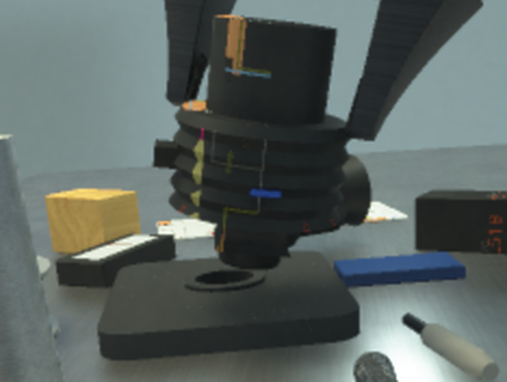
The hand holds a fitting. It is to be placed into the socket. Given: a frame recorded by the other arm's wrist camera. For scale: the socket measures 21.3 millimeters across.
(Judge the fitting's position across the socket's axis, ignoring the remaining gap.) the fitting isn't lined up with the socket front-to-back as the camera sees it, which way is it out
forward, toward the camera
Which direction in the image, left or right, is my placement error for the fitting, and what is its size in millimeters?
Right, 8.8 mm
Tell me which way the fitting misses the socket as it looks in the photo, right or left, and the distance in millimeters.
Right, 8.8 millimeters
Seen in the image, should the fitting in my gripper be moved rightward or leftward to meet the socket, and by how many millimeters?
Leftward, 8.8 mm
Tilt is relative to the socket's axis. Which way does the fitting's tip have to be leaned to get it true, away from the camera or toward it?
Toward
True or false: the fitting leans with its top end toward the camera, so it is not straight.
True
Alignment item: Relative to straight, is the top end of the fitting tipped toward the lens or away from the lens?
The top end is tipped 5.8° toward the lens.
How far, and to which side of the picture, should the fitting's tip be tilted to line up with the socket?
9.9° to the right
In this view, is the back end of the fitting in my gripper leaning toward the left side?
No
